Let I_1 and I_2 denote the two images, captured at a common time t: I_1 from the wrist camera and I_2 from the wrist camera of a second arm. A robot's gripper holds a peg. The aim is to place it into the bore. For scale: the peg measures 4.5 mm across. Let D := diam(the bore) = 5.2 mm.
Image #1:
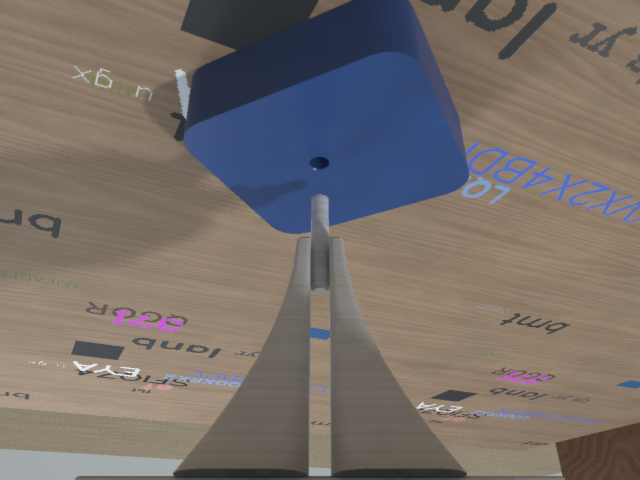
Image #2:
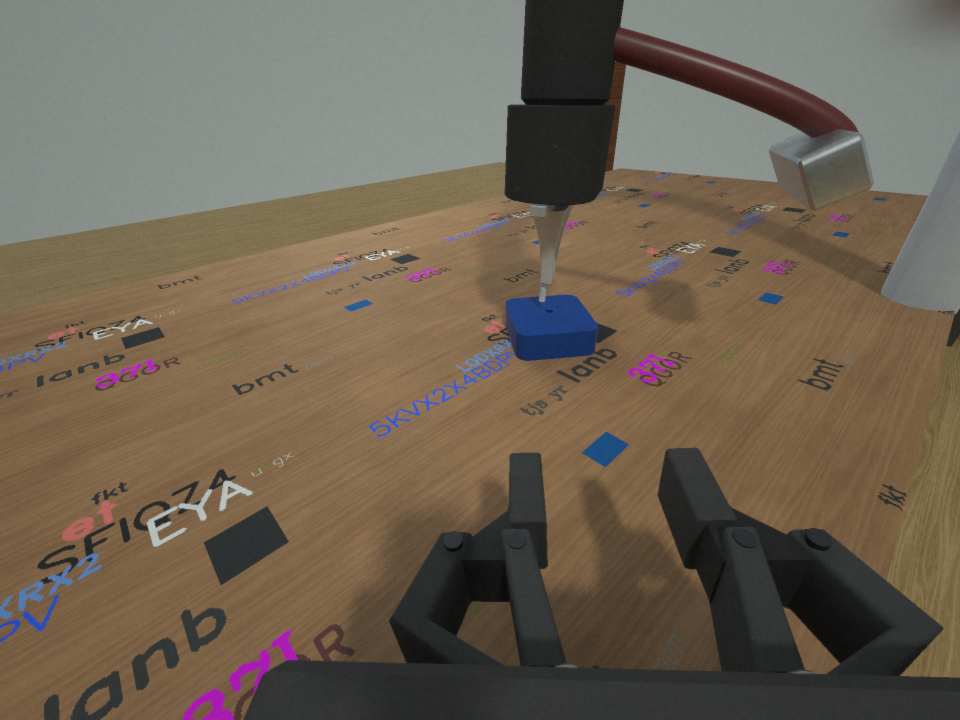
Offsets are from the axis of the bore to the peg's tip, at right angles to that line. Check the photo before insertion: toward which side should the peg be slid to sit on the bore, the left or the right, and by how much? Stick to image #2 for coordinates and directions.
The right, 5.6 mm
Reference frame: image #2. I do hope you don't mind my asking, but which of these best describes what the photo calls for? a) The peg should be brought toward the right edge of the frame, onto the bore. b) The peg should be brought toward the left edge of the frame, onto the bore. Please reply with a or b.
a
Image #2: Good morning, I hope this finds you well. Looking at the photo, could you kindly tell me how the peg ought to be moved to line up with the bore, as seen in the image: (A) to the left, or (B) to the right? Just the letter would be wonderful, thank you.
B
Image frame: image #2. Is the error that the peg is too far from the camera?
Yes
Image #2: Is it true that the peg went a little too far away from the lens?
Yes
